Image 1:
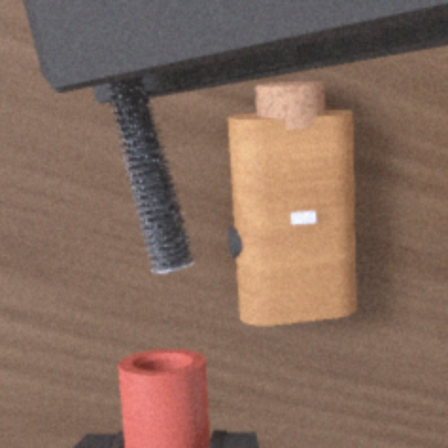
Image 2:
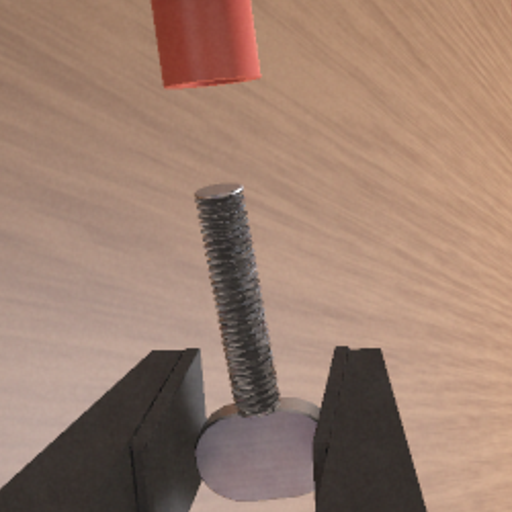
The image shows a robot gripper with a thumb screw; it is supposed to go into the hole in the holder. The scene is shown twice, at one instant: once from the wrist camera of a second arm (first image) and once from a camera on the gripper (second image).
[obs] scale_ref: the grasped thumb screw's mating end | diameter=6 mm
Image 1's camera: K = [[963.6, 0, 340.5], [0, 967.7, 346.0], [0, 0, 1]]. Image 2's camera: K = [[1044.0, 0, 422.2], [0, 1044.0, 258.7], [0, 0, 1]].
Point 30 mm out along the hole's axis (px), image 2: (247, 329)
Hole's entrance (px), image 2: (212, 82)
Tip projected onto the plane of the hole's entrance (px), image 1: (179, 359)
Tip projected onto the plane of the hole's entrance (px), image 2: (202, 82)
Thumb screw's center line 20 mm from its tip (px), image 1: (133, 112)
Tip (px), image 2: (217, 189)
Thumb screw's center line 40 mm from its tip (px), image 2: (273, 485)
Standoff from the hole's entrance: 12 mm
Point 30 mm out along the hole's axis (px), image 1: (146, 130)
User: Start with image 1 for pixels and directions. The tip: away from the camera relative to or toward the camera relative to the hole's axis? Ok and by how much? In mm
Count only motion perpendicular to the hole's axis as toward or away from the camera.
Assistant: 0 mm
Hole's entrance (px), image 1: (162, 361)
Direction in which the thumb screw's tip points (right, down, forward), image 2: [-0.12, -0.94, -0.31]
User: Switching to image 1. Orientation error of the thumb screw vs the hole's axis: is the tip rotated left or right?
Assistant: Right
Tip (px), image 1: (174, 267)
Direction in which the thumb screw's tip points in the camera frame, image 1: [0.20, 0.94, 0.29]
